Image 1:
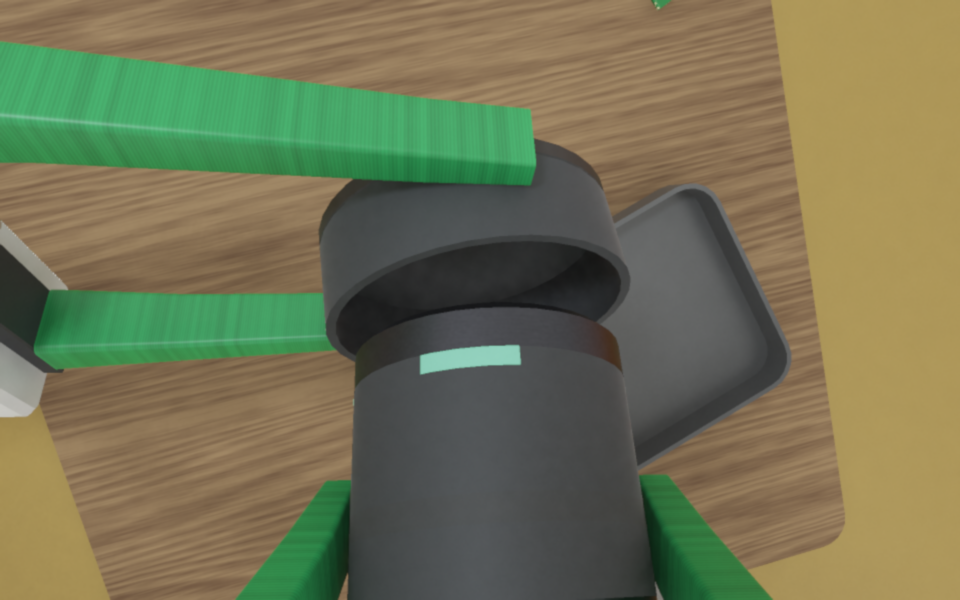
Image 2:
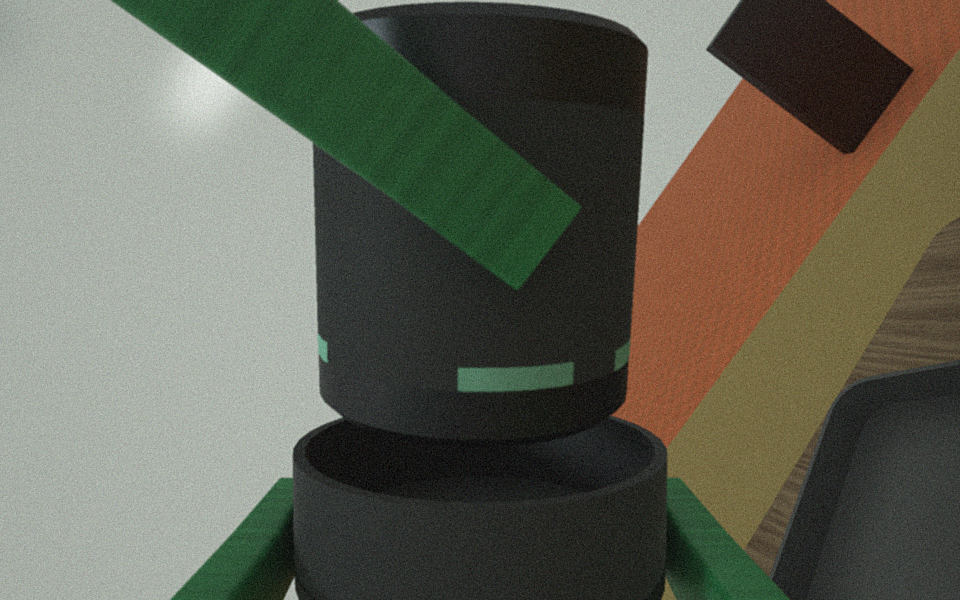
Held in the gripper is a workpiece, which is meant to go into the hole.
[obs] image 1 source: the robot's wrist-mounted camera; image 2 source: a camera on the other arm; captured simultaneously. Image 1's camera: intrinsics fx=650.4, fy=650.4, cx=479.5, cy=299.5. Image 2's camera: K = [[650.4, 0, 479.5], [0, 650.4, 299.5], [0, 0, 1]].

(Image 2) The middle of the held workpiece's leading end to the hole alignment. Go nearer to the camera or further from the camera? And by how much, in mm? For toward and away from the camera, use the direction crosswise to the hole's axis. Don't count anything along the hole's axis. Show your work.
Image 2: leading end at [473, 391], hole at [480, 439]
Image 1: leading end at [486, 353], hole at [480, 317]
Let g be the gap along the axis, d the offset away from image 2's camera, and s the offset to the right in image 2
s ≈ -1.3 mm
In image 2 it looks 8.9 mm out along the axis: 0.96 g + 0.27 d = 8.9
In image 1 it looks -0.2 mm across the axis (right is positive): 0.99 d - 0.17 s = -0.2
Solving: g = 9.4 mm, d = -0.4 mm
So: further, 0.4 mm

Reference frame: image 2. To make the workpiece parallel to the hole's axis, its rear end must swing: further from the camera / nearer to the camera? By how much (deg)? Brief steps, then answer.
If it were straight, the workpiece would be seen about 78° from end-on
It's seen about 72° from end-on
Its rear end leans 78 - 72 = 6° nearer to the camera, so its leading end points further from the camera
So: further, 6 degrees
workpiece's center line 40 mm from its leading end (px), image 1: [498, 547]
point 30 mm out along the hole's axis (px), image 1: [505, 447]
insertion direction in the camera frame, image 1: [-0.17, -0.89, 0.43]
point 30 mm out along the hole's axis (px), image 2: [480, 281]
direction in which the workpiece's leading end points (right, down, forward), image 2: [-0.02, 0.98, 0.18]
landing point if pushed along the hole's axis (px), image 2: [473, 439]
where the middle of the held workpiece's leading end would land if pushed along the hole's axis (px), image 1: [479, 315]
